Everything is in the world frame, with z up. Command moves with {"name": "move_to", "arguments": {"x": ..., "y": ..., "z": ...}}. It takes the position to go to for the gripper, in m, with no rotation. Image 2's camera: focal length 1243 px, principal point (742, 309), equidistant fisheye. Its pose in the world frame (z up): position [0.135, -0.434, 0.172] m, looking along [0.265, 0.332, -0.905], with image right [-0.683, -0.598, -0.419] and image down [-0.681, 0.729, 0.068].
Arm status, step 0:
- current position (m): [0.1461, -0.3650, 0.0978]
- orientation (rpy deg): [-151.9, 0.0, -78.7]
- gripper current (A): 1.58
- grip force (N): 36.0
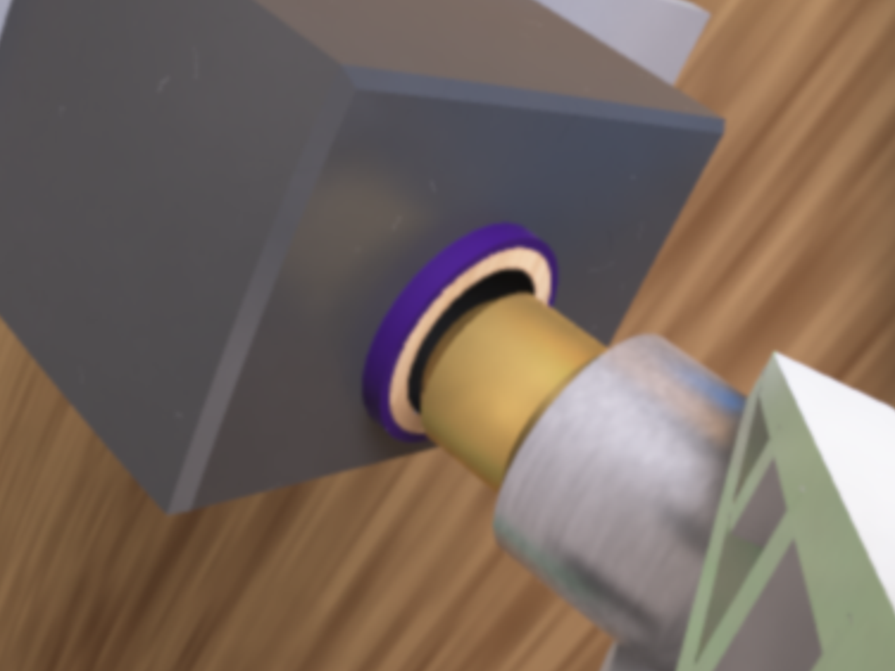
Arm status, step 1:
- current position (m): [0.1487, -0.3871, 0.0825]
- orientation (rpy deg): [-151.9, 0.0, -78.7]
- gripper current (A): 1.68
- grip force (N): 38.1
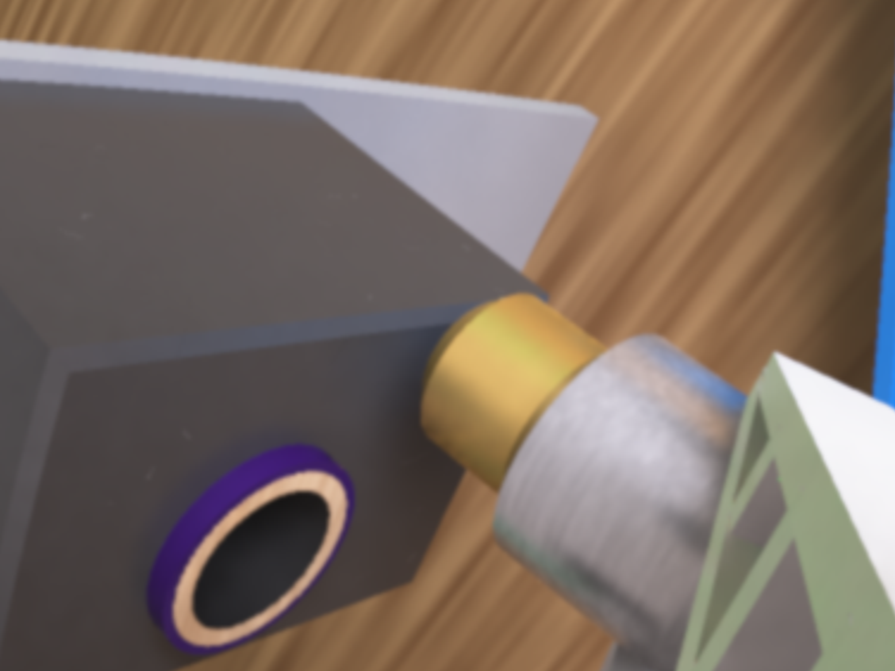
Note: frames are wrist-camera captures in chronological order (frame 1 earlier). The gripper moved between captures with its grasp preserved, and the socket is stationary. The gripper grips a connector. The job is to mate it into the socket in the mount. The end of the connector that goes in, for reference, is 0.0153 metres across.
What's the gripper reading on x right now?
0.1487 m
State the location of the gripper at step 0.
[0.1461, -0.3650, 0.0978]
